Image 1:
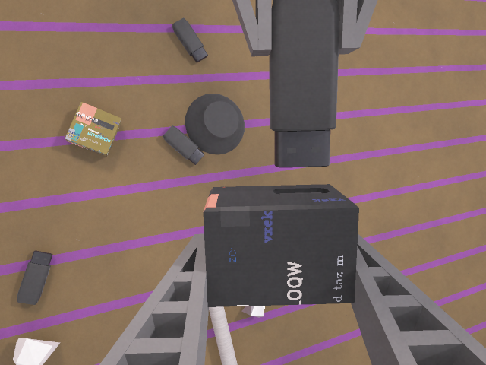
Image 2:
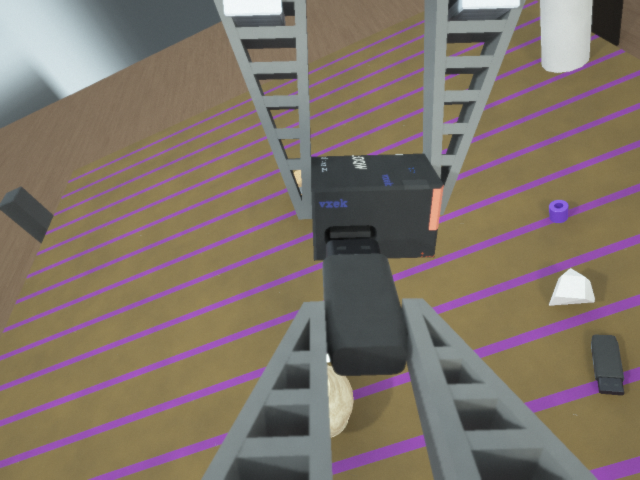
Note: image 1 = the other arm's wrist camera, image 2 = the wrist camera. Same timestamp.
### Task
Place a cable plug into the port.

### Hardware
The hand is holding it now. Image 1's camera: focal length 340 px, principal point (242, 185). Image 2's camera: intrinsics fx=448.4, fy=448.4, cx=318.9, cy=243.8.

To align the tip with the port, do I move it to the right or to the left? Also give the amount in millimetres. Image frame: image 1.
Left, 0.1 mm

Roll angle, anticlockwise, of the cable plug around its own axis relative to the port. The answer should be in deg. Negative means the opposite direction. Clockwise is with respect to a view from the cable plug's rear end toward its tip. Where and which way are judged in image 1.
0

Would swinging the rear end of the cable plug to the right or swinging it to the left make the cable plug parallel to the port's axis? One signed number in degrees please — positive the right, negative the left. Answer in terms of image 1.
0

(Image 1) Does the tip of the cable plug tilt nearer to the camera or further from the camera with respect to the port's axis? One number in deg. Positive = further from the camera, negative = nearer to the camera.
0

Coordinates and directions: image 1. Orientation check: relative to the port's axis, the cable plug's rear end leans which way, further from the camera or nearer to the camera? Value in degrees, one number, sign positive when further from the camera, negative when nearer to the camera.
0
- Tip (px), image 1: (301, 165)
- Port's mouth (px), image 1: (300, 190)
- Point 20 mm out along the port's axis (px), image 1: (301, 122)
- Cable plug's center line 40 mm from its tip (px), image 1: (303, 17)
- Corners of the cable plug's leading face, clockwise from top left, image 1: (273, 164), (325, 163), (331, 166), (276, 168)
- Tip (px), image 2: (352, 248)
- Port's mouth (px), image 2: (350, 235)
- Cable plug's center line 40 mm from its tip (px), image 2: (366, 343)
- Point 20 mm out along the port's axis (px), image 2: (356, 272)
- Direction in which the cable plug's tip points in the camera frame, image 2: [-0.02, -0.52, 0.86]
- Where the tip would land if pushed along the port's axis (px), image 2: (350, 235)
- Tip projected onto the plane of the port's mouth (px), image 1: (301, 191)
